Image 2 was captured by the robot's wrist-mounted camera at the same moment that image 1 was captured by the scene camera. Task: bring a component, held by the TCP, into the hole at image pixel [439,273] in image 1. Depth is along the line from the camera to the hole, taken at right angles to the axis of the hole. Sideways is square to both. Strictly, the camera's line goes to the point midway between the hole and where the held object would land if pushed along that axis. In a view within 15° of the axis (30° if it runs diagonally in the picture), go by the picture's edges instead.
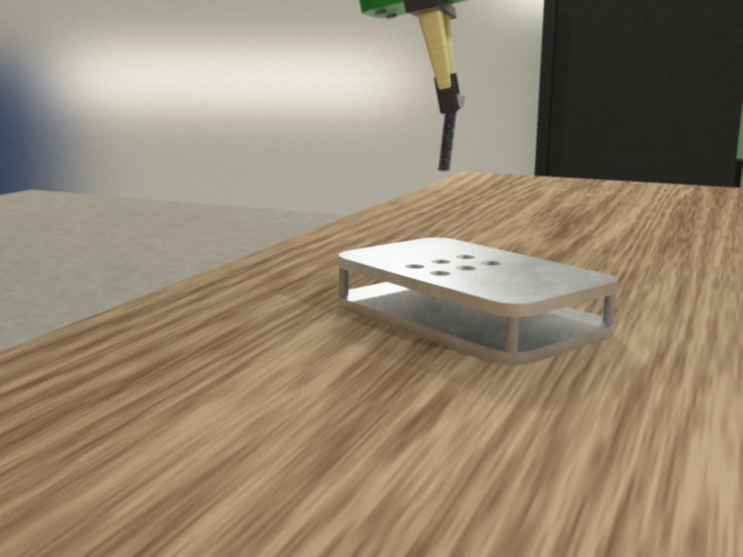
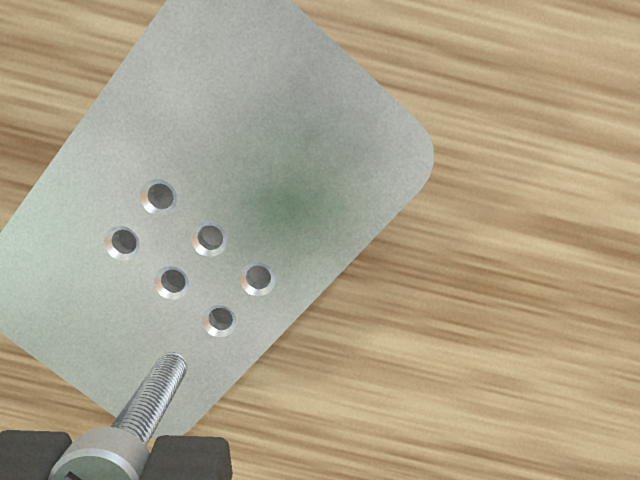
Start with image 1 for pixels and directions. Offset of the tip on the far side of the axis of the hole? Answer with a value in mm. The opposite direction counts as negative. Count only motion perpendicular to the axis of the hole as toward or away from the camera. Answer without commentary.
8
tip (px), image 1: x=443, y=170
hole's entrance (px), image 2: x=257, y=279
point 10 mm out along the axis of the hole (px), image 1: x=440, y=252
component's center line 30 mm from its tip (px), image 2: x=111, y=464
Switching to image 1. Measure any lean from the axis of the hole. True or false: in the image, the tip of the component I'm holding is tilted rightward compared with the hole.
False
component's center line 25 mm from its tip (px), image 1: x=450, y=117
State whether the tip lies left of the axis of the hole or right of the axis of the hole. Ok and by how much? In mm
0 mm
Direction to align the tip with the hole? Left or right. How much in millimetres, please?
0 mm
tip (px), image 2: x=172, y=365
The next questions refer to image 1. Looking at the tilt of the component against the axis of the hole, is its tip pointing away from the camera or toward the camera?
away
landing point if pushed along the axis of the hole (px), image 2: x=228, y=279
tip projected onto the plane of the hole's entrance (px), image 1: x=440, y=269
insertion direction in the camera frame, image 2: [0.04, -0.27, 0.96]
